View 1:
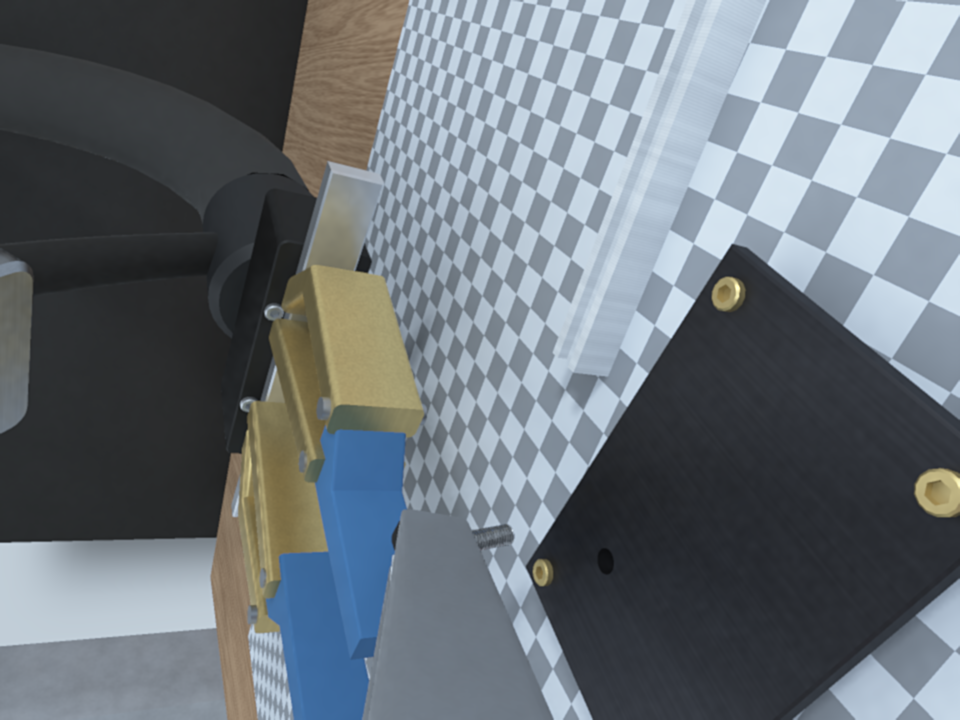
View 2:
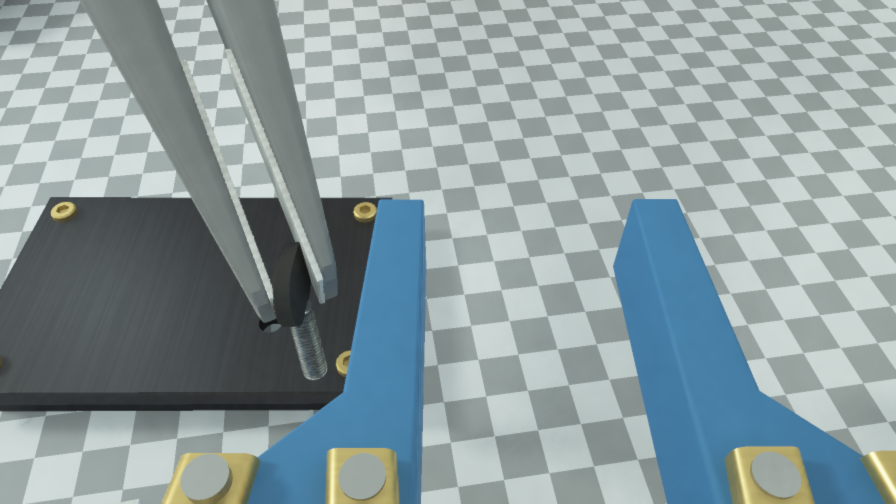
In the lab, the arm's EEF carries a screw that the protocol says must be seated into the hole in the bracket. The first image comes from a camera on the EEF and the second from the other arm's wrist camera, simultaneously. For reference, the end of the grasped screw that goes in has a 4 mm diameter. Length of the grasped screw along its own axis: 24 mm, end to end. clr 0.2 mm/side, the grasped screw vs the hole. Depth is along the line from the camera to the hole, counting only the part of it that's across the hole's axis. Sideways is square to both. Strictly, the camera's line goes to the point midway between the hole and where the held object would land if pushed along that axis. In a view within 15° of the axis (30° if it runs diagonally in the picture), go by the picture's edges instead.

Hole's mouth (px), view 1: (605,561)
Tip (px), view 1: (508,534)
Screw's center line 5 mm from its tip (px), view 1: (487,538)
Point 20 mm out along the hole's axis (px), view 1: (504,566)
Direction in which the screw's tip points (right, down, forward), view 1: [0.78, 0.03, 0.63]
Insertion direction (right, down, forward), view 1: [0.87, 0.10, 0.47]
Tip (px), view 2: (315,371)
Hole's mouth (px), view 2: (270,322)
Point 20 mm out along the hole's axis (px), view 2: (246,253)
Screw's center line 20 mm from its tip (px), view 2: (291,278)
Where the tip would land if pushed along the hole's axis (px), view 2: (322,394)
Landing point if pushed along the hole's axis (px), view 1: (543,533)
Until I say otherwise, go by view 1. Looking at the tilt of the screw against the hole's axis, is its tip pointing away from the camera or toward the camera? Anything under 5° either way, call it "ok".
Away
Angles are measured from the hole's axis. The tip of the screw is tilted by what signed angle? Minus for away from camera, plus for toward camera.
-9°
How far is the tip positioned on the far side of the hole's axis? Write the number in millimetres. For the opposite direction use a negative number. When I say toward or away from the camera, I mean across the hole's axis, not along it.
18.0
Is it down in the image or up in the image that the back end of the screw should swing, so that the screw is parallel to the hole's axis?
Up
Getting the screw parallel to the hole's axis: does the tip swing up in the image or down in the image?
Down
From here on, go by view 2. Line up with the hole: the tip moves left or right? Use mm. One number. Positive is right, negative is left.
-4.7
